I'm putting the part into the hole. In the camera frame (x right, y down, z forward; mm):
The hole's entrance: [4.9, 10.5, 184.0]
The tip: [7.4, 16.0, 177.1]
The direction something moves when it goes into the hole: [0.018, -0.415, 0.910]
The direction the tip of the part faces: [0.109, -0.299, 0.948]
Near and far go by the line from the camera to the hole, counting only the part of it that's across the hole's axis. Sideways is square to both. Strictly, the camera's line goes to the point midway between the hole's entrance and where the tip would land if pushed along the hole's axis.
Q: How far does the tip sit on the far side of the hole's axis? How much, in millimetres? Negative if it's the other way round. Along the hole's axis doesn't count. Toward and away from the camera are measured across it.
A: 2.3

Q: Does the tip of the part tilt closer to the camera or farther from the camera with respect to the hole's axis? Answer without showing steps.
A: farther

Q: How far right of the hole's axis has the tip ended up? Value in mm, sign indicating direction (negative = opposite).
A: 2.5

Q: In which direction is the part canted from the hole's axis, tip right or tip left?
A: right
